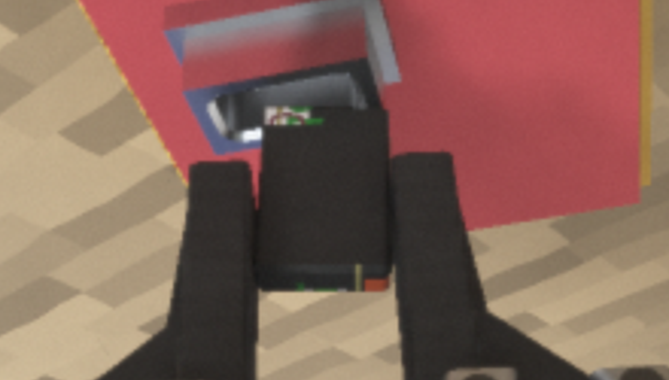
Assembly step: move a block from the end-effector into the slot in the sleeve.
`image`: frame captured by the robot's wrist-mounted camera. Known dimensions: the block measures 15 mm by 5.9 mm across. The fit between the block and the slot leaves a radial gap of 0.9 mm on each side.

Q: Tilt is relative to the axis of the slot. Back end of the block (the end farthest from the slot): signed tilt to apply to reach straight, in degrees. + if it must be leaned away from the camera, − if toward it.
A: -3°
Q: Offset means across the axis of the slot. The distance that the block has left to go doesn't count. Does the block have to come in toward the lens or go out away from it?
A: in
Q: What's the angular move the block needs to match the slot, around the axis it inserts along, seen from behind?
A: 12 degrees counterclockwise
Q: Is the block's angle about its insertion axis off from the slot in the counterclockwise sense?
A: No.
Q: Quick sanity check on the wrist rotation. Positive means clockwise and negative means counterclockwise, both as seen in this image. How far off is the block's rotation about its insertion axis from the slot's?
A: 12°
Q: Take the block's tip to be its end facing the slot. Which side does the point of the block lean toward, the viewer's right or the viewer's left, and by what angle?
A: The viewer's right, 4°
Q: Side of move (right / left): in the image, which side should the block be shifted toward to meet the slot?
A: Left
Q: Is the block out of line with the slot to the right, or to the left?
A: right
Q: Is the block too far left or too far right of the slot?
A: right
